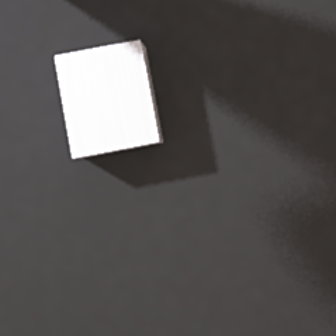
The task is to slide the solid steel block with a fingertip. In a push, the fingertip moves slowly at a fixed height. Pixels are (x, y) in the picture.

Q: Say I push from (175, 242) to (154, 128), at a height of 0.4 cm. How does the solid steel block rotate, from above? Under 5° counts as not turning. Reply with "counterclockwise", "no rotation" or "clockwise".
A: counterclockwise
